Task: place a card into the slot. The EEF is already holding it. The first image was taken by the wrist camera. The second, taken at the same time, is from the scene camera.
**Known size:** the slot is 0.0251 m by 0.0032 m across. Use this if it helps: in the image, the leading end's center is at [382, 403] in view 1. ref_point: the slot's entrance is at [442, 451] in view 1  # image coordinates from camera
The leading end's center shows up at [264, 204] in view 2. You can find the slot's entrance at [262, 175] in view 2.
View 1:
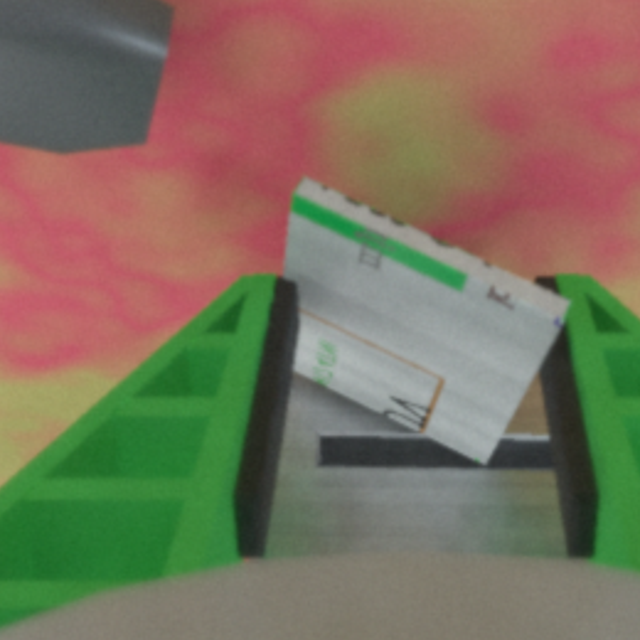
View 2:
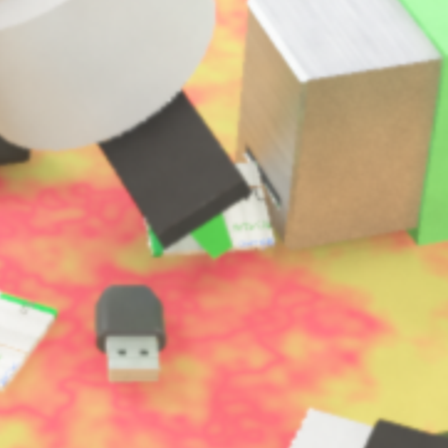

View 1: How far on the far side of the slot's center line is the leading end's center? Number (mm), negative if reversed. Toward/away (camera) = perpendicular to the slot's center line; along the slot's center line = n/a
3.8
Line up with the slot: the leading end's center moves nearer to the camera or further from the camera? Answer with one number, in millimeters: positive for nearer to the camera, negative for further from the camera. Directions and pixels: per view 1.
3.8
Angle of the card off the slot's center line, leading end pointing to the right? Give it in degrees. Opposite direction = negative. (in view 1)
-6.0
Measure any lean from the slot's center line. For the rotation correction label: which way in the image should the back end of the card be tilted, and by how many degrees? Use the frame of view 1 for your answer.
Left, 6.0°
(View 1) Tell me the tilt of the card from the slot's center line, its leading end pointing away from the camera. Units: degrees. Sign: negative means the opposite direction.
1.3
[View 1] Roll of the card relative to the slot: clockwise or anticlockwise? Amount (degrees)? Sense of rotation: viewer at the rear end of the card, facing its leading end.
Clockwise, 24.3 deg
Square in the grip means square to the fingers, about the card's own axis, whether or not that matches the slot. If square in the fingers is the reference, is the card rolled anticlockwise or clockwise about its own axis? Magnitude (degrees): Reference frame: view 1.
Clockwise, 24.5 deg
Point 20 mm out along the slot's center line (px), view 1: [457, 361]
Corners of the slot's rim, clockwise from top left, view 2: [245, 143], [280, 198], [279, 209], [244, 153]
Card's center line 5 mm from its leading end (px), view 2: [245, 206]
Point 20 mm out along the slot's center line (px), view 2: [189, 188]
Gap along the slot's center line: 1.4 mm
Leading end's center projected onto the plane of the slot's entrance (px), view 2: [269, 203]
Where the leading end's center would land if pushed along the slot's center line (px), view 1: [382, 409]
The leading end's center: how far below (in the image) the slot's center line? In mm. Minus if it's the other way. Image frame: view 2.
7.3
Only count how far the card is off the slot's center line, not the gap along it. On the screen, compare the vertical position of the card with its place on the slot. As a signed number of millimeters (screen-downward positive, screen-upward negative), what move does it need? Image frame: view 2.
-7.3 mm
